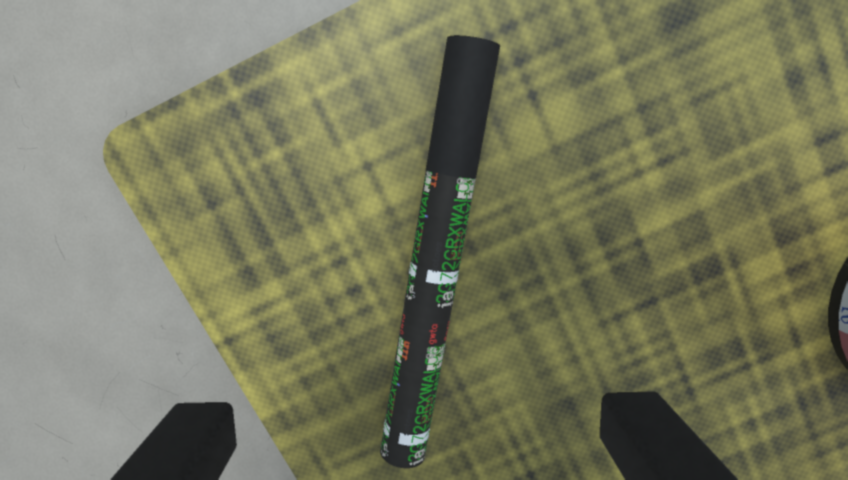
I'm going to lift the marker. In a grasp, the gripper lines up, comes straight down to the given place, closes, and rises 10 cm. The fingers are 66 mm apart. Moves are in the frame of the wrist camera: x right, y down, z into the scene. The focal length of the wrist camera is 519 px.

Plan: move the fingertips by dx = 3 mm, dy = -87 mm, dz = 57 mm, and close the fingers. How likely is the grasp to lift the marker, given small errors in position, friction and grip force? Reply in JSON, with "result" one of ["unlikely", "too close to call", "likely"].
{"result": "too close to call"}

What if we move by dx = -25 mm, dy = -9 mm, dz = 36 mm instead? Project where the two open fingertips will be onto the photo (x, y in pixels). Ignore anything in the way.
(189, 338) and (453, 332)
